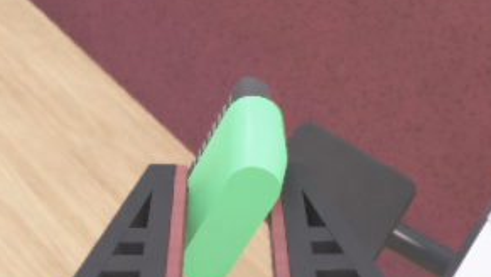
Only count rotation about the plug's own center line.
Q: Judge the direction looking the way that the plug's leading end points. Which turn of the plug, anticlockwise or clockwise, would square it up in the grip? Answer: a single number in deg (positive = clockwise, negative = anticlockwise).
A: -27
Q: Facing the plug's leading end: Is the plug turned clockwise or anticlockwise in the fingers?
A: anticlockwise
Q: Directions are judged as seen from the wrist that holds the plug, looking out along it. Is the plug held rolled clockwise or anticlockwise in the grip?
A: clockwise
